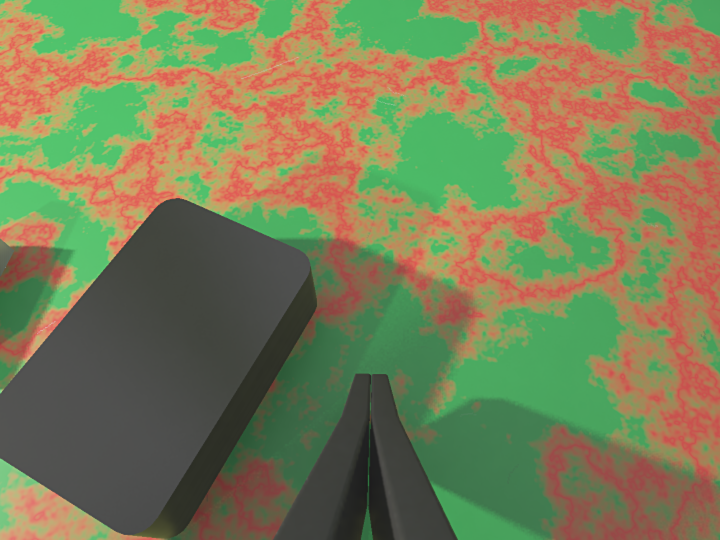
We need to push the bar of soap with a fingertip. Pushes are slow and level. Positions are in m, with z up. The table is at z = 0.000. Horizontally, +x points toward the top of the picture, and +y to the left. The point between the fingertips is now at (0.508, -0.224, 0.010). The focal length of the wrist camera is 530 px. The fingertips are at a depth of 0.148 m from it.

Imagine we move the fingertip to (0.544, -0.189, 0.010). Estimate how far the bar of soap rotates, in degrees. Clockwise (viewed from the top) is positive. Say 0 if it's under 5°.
-22
